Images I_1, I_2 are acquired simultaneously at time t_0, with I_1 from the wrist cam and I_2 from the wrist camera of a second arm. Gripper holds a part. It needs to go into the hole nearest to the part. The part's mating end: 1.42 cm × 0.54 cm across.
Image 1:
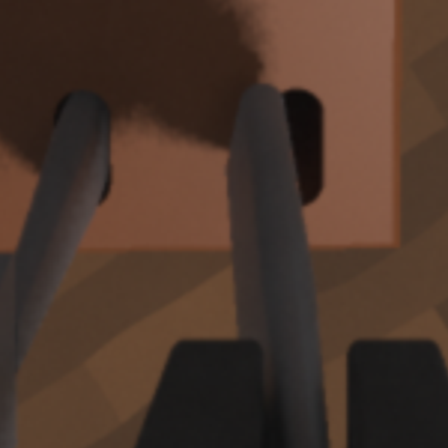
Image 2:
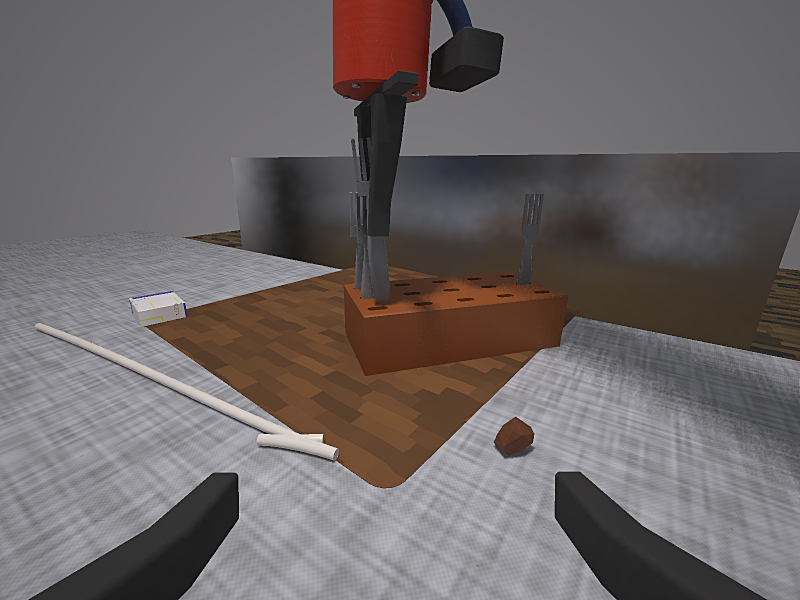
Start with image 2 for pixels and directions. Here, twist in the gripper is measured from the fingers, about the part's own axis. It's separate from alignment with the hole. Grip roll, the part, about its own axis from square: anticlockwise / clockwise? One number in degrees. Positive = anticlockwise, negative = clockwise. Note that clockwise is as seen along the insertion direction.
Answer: -12

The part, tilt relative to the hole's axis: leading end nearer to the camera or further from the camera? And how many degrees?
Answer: 6° further

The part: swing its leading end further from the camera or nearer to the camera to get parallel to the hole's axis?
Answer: Nearer

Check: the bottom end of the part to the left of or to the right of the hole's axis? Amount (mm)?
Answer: 3.9 mm right

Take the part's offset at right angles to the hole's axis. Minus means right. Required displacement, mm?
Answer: 3.9 mm

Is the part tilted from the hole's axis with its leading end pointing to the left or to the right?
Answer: Right

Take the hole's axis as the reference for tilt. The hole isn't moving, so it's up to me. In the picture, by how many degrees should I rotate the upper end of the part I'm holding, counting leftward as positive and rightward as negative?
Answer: -6°

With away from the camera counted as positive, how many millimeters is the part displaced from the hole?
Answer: 7.0 mm

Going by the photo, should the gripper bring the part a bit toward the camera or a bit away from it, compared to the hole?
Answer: A bit toward the camera, 7.0 mm.

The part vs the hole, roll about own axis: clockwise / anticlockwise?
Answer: Clockwise
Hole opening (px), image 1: (296, 148)
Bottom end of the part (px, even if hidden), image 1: (252, 120)
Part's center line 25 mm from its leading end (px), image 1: (265, 229)
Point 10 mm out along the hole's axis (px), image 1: (298, 178)
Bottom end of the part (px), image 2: (382, 299)
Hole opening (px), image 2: (377, 308)
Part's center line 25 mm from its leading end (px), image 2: (379, 270)
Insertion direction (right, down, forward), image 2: [-0.01, 0.94, 0.33]
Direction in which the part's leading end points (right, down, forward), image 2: [0.08, 0.90, 0.43]
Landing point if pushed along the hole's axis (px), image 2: (382, 305)
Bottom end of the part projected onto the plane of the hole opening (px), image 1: (253, 107)

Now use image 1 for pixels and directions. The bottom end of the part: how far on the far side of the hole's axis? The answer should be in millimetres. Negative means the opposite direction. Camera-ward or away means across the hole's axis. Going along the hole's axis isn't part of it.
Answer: -5.6

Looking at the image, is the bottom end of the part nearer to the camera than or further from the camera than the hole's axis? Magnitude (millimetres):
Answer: 5.6 mm nearer

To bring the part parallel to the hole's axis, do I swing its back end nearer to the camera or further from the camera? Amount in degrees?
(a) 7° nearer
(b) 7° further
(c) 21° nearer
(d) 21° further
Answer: a

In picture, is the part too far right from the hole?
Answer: No

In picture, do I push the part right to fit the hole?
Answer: Yes
